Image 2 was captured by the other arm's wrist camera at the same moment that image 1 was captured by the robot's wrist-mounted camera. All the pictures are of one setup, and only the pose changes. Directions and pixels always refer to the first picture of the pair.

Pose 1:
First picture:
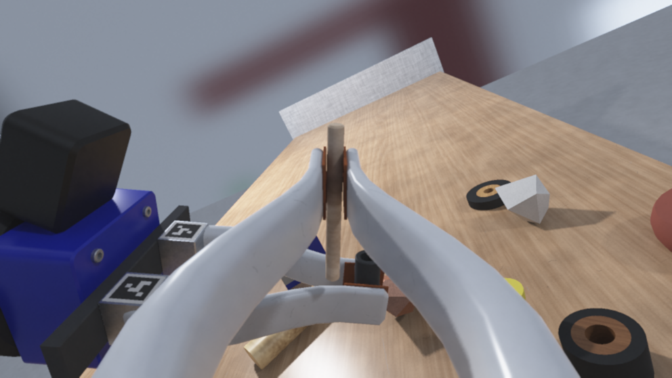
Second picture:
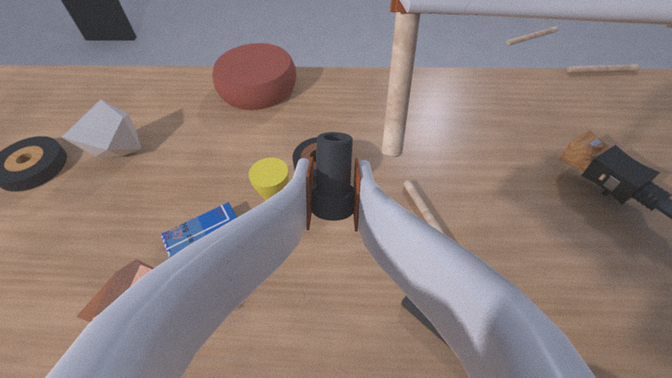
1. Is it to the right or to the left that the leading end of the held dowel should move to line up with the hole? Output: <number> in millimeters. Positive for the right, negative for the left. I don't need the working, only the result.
13.5
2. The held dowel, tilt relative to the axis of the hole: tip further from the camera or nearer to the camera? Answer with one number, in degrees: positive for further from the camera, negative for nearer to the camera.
0.9
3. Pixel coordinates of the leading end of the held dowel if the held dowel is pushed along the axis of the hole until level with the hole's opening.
(332, 278)

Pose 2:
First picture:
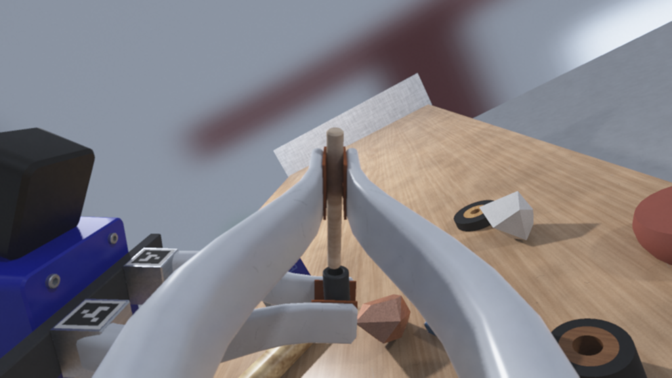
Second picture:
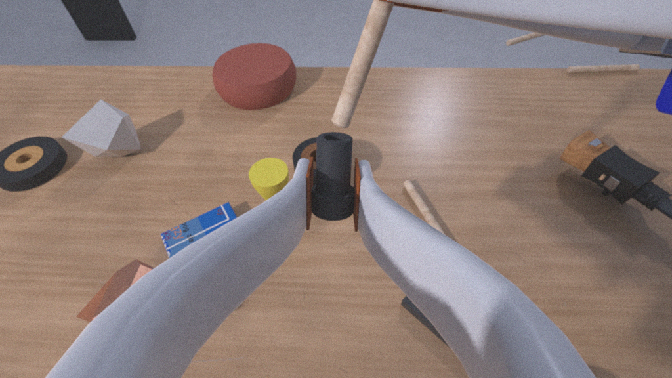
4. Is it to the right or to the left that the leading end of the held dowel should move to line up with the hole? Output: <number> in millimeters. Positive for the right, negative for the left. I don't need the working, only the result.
0.5
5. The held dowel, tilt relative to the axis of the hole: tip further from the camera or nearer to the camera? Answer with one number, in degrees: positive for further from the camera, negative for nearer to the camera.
17.9
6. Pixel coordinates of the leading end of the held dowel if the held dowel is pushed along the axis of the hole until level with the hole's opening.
(334, 272)

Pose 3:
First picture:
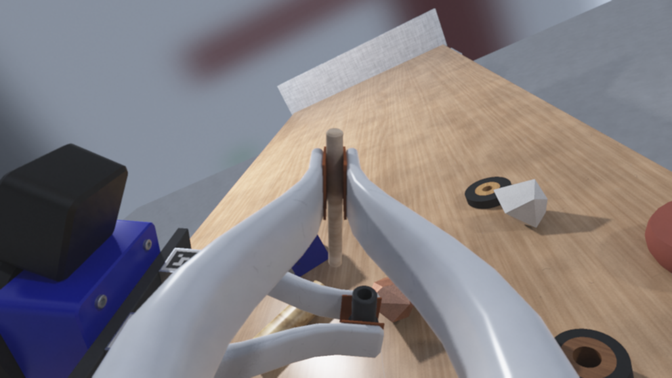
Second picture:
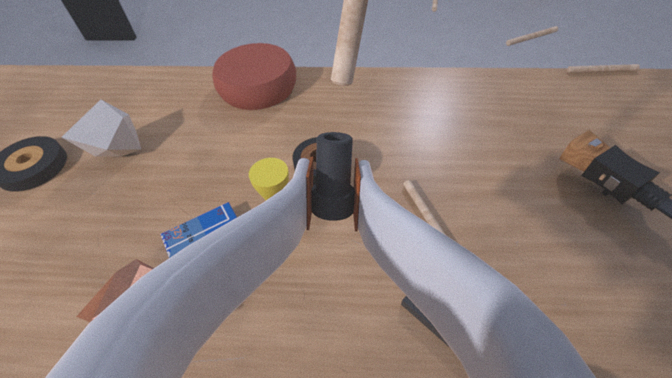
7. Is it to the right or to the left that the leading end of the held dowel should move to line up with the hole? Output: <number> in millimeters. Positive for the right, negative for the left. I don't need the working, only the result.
12.0
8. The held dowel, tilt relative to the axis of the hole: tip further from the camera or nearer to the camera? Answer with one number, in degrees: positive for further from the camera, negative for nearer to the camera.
8.3
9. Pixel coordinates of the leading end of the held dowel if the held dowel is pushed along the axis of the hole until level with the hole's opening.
(335, 295)

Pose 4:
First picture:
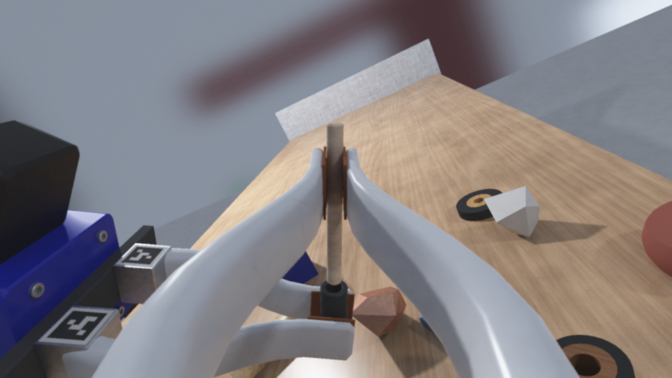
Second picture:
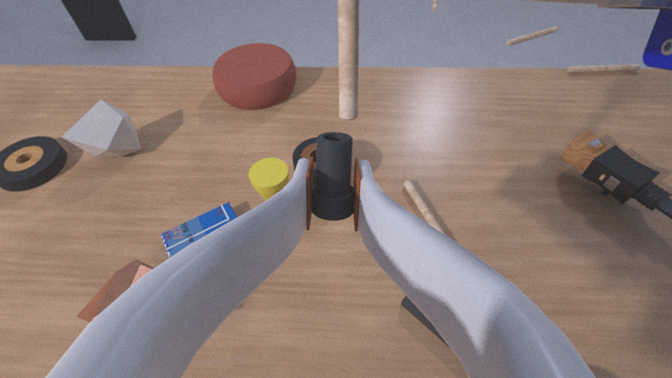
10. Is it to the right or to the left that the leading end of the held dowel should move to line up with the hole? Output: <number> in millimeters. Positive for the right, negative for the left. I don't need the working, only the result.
-0.1
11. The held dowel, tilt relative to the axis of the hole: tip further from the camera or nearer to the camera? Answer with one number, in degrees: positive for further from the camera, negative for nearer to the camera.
-2.6
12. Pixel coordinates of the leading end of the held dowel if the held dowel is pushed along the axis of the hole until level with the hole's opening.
(334, 293)

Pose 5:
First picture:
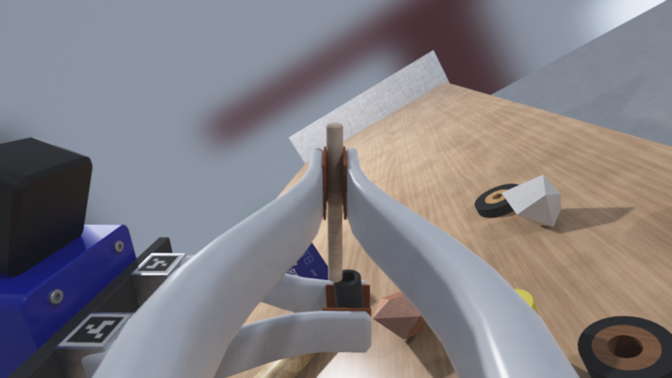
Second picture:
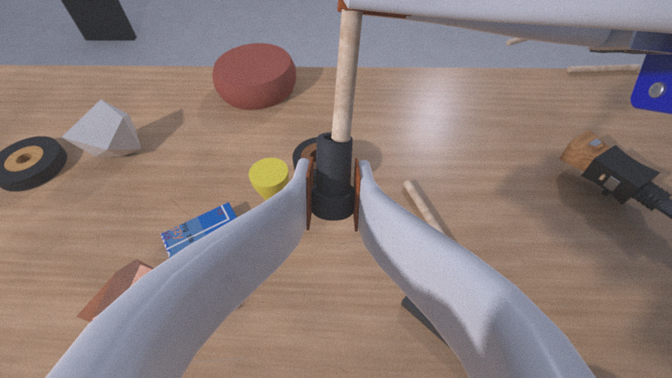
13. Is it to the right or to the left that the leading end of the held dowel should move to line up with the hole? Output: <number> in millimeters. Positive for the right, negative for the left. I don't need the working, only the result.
4.3
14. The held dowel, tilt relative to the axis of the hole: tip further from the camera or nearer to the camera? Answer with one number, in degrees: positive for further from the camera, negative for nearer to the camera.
3.7
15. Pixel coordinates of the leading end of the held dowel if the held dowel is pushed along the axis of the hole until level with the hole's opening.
(335, 279)
